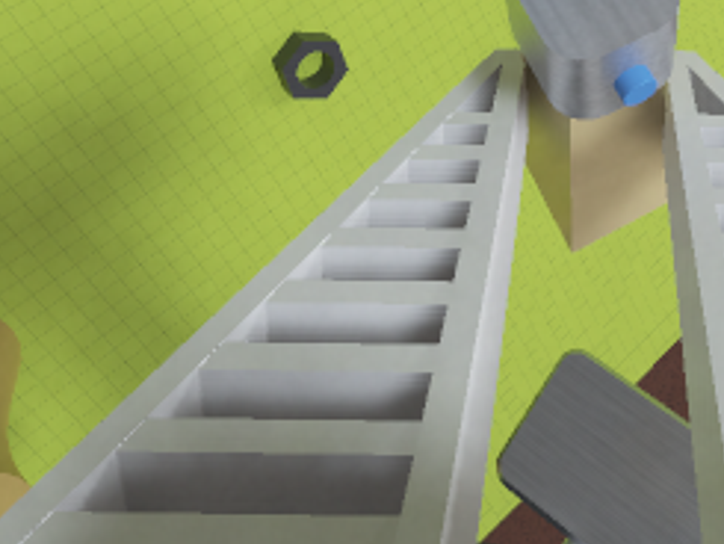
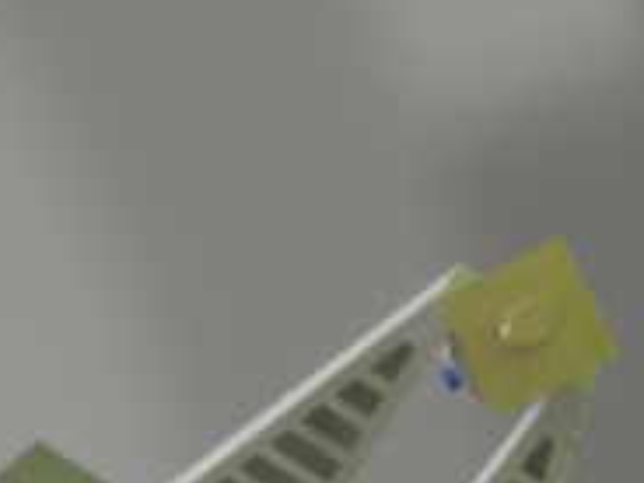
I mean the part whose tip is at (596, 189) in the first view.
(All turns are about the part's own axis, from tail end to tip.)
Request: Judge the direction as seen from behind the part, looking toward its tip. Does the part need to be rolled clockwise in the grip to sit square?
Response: yes
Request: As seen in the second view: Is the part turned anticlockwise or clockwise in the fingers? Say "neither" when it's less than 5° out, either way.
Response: clockwise
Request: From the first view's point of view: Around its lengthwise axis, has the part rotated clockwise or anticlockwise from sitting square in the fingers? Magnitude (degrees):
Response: 29° anticlockwise
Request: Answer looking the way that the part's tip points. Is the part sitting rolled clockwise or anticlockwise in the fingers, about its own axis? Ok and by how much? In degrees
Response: 29° anticlockwise
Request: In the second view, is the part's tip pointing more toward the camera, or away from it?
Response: toward
